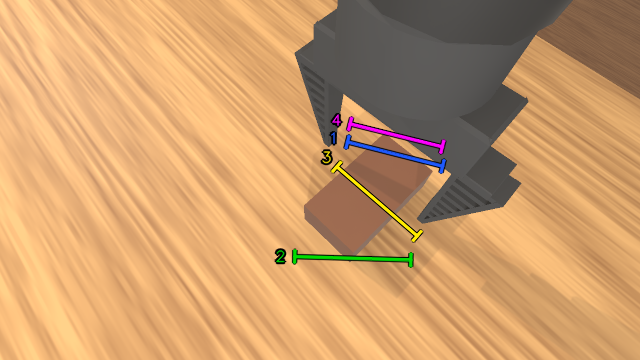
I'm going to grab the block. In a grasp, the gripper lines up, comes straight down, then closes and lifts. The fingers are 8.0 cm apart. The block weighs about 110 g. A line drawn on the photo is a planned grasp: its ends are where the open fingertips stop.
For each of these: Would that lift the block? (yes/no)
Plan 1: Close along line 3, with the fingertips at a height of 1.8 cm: yes
